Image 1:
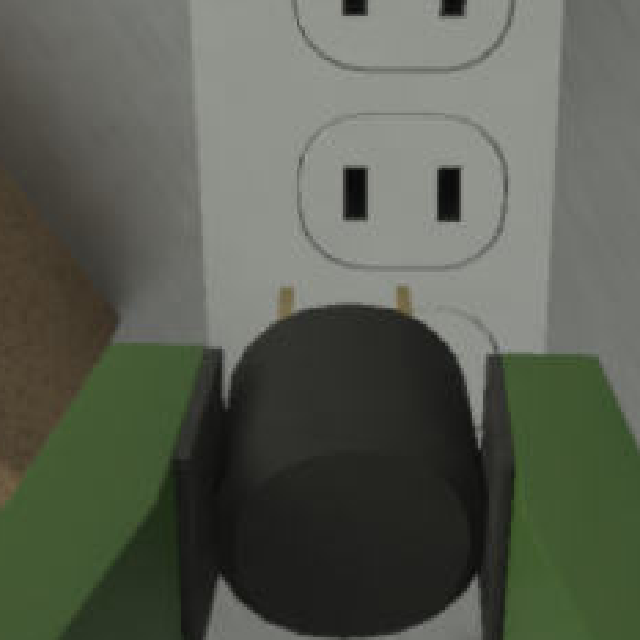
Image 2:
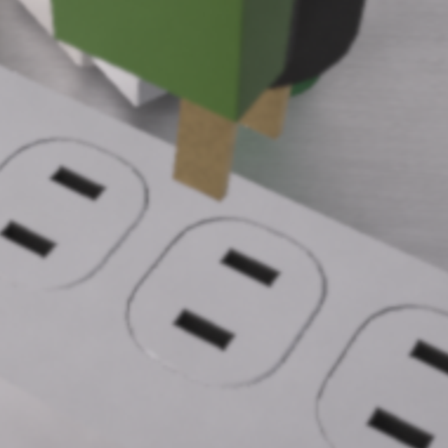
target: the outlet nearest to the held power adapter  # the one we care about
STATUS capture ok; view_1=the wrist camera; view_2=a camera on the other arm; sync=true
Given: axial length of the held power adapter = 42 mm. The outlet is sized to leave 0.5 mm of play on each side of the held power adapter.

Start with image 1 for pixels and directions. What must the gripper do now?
Swing the held power adapter's rear end 4° to the left, pivoting on its leading end. Shift the held power adapter 0.6 cm to the right and 0.1 cm nearer to the camera. Then push it straight in.

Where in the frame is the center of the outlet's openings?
[402, 194]

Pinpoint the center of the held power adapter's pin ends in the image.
[344, 310]

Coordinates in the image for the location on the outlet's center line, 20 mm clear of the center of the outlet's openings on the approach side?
[401, 255]

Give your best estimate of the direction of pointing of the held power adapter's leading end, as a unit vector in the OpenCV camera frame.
[-0.07, -0.36, 0.93]

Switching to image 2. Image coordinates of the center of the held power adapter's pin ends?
[227, 158]

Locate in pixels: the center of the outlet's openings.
[227, 297]

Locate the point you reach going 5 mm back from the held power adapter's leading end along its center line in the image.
[232, 125]

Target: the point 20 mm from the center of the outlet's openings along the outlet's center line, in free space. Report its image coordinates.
[239, 200]

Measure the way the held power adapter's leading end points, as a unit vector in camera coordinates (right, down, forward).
[-0.04, 0.69, 0.73]

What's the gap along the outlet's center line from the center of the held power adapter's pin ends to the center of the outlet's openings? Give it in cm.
3.4 cm

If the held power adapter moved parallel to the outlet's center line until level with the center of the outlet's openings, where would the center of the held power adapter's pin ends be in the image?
[208, 330]

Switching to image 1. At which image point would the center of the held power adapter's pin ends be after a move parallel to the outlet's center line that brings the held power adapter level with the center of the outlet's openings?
[357, 198]

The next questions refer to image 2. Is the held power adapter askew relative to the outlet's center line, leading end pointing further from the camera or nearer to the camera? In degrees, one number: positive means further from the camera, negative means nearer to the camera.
-4
